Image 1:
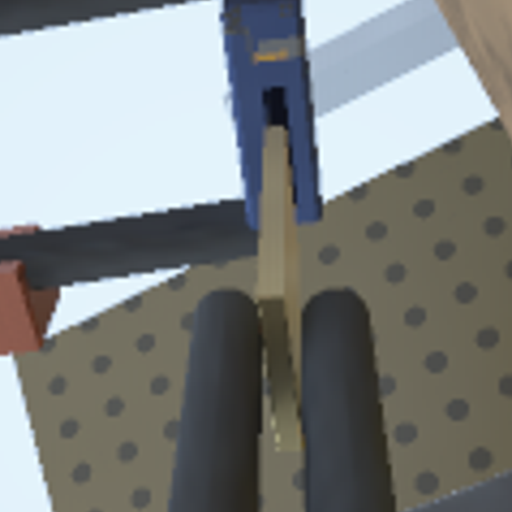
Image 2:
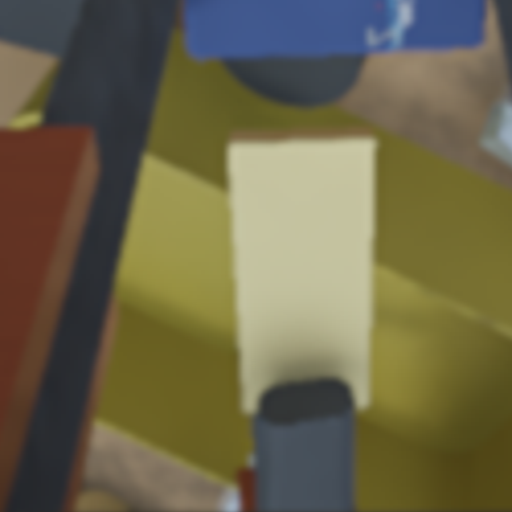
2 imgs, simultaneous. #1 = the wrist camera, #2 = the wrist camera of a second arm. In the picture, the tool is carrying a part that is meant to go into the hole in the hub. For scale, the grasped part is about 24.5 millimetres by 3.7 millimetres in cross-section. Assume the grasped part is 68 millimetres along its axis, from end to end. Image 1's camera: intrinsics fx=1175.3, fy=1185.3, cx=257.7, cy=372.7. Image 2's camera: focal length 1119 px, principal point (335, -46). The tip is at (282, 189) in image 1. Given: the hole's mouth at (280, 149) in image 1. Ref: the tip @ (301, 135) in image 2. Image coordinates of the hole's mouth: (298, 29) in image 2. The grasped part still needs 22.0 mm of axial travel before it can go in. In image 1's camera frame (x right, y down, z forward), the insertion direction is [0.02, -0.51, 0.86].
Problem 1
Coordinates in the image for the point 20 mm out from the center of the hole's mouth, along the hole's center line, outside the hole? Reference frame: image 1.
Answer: (280, 186)

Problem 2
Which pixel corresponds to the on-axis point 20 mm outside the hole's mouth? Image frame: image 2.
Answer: (300, 127)

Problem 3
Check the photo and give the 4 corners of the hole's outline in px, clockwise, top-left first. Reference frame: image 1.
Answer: (261, 89), (284, 86), (298, 207), (276, 209)

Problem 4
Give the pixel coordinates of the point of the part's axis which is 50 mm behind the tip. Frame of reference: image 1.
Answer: (281, 316)

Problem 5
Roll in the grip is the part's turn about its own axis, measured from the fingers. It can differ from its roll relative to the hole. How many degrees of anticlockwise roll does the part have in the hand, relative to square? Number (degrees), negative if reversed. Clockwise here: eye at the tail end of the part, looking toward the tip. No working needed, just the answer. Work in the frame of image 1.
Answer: 6.3

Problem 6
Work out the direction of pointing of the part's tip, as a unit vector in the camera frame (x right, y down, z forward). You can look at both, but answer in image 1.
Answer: [0.02, -0.51, 0.86]

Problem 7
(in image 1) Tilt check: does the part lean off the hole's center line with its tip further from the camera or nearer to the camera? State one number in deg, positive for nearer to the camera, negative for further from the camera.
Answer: 0.1

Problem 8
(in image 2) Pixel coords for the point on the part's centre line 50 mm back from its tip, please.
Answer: (304, 340)

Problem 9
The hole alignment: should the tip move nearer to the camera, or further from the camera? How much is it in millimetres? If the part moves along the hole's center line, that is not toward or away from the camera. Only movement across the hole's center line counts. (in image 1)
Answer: 0 mm

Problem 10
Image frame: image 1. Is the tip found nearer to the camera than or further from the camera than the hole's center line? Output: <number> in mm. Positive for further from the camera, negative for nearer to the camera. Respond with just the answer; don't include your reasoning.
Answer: 0

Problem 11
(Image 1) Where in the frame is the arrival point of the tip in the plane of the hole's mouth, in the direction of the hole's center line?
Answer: (282, 149)

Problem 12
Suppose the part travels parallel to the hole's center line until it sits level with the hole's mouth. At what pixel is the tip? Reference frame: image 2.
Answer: (299, 27)

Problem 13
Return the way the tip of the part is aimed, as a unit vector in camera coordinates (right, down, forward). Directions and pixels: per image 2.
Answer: [0.00, -0.87, -0.50]

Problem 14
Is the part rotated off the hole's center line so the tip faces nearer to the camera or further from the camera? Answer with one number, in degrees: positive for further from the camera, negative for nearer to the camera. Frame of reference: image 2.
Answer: 0.2
